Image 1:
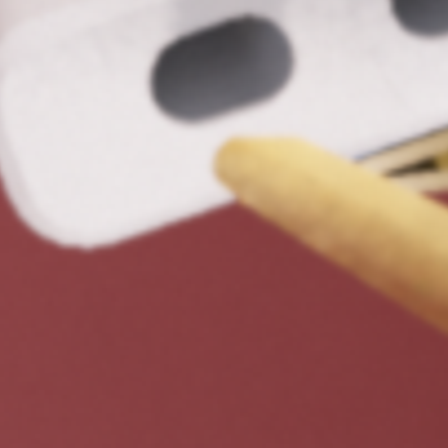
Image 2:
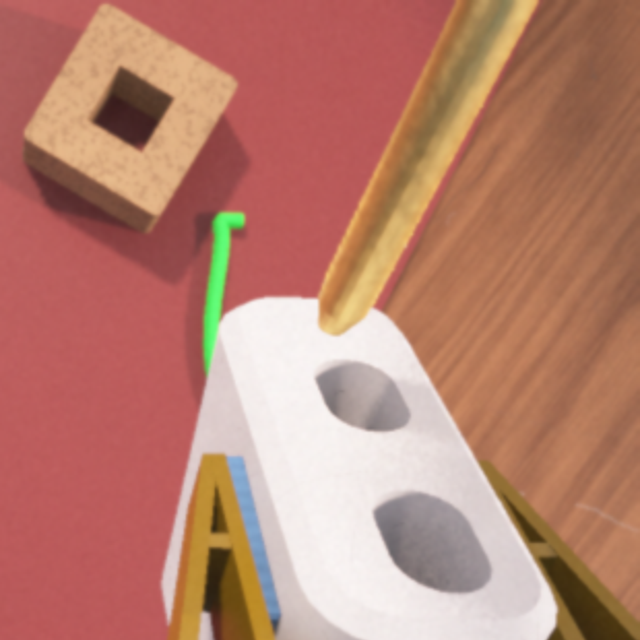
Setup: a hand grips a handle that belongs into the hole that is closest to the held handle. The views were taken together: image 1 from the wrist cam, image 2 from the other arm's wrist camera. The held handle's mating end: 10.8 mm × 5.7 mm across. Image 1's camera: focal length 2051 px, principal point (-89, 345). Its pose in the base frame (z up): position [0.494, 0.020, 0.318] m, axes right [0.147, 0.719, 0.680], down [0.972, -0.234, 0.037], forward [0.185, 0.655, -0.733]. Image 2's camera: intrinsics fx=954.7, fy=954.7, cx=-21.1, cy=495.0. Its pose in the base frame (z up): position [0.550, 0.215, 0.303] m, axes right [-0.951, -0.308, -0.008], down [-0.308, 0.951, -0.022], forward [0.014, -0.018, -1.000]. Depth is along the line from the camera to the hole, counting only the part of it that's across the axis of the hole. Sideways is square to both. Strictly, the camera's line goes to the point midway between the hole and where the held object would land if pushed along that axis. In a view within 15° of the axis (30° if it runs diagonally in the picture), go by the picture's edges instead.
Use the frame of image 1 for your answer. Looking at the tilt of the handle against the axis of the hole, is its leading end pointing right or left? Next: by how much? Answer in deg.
Left, 11 deg
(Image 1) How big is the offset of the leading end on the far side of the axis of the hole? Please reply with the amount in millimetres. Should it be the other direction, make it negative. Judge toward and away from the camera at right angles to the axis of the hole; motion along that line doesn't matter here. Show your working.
Image 1: leading end at (252, 157), hole at (221, 72)
Image 2: leading end at (334, 318), hole at (360, 394)
Let g be the gap along the axis, d the offset away from image 1's camera, and s the offset to the right in image 1
s ≈ -1.1 mm
In image 1 it looks 8.8 mm out along the axis: 0.29 g + 0.96 d + 0.01 s = 8.8
In image 2 it looks 7.5 mm out along the axis: 0.84 g - 0.3 d - 0.44 s = 7.5
Solving: g = 10.5 mm, d = 6.0 mm
So: +6.0
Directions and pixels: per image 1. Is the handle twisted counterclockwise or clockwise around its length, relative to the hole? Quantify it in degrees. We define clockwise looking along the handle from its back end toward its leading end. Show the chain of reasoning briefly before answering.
Across its leading end, its midline runs from (251, 174) to (253, 140)
Matched to the hole, that would run from (257, 172) to (247, 141)
So it's rolled about 23° clockwise
So: Clockwise, 23 deg
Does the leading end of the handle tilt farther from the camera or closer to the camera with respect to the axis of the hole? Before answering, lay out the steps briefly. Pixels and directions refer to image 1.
Leading end at (252, 157)
30 mm back along its center line: (358, 216)
If it were straight, that would be at (304, 260)
The difference has a component of 13.0 px closer to the camera
At about 10.98 px/mm, that's 13.0 / 10.98 = 1.2 mm
Its back end leans asin(1.2 / 30) = 2° that way, so its leading end points farther from the camera
So: Farther
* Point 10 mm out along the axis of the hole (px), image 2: (386, 324)
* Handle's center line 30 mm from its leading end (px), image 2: (459, 72)
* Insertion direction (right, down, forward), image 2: [-0.03, 0.74, 0.67]
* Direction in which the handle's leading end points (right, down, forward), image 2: [-0.09, 0.60, 0.79]
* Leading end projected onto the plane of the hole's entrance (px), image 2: (310, 391)
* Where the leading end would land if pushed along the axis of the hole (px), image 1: (237, 127)
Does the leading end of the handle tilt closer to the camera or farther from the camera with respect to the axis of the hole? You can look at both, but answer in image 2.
Farther
